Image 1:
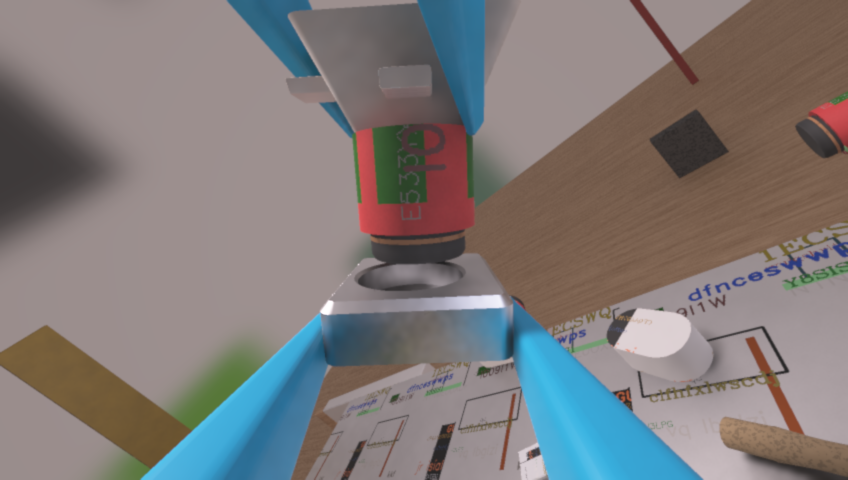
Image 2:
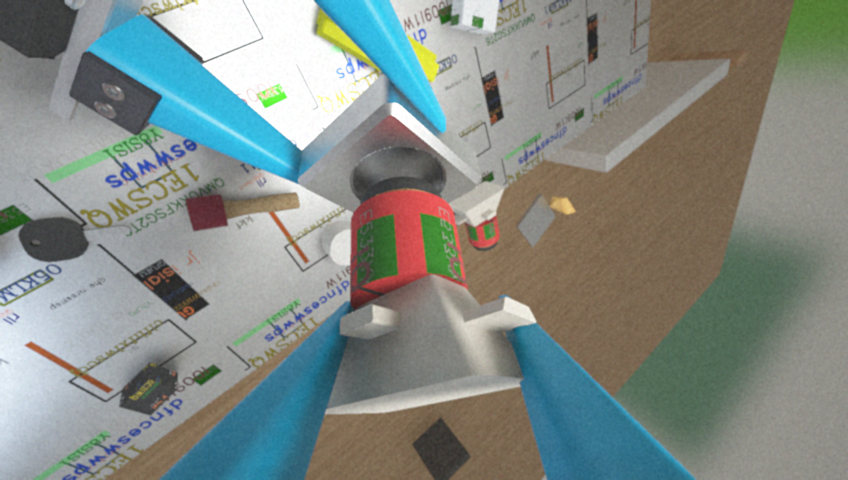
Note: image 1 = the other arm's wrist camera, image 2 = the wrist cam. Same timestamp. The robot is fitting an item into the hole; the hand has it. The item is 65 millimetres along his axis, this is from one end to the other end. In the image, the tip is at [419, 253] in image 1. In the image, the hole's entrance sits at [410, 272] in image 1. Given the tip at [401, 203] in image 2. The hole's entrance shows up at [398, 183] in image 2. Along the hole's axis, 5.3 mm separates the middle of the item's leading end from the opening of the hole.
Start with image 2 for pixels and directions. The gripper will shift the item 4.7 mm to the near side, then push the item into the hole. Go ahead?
Yes. It's already straight, so go ahead.
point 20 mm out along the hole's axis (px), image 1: [406, 208]
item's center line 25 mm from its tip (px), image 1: [414, 173]
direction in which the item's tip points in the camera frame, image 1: [0.05, 0.98, 0.18]
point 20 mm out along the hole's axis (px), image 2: [402, 230]
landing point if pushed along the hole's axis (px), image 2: [400, 191]
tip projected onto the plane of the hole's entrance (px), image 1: [419, 269]
